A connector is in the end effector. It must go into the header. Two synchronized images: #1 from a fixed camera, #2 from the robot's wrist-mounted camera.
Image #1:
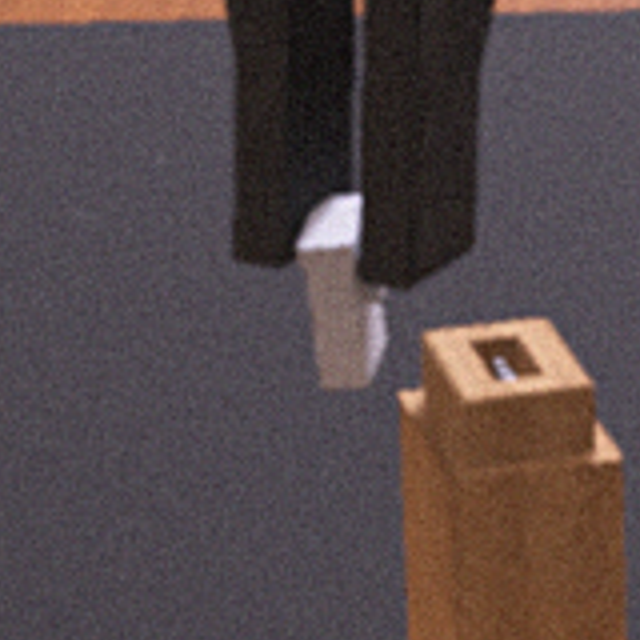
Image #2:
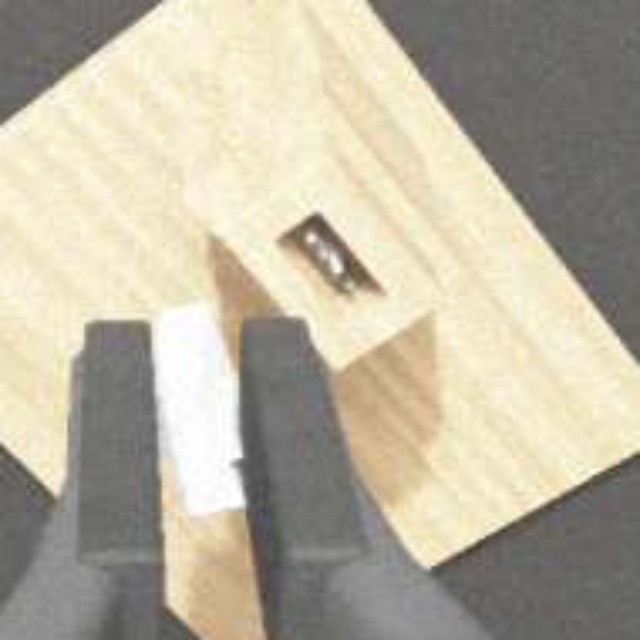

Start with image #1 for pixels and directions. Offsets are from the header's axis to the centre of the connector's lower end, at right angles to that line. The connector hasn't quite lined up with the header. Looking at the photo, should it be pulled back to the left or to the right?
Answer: It should be pulled back to the right.

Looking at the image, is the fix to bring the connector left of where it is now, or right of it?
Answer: The fix is to bring it right.

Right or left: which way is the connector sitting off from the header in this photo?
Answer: left

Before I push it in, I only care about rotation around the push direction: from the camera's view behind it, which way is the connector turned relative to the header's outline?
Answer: Clockwise

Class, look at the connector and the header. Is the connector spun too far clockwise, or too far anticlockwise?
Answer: clockwise

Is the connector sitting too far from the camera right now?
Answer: No

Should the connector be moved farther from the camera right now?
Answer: Yes

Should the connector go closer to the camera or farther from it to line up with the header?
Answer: Farther

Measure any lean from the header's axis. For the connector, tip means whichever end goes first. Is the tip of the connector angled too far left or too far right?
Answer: Too far right

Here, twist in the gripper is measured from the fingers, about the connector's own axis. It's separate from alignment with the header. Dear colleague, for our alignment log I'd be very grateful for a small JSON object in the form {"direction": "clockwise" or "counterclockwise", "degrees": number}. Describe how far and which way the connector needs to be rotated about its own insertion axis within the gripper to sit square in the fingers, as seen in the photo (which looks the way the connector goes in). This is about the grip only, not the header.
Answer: {"direction": "clockwise", "degrees": 19.0}

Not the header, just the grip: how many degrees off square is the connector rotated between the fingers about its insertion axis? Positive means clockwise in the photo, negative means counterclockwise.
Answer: -19.0°

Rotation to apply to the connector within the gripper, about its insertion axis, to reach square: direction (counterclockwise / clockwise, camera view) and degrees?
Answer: clockwise, 19.0°
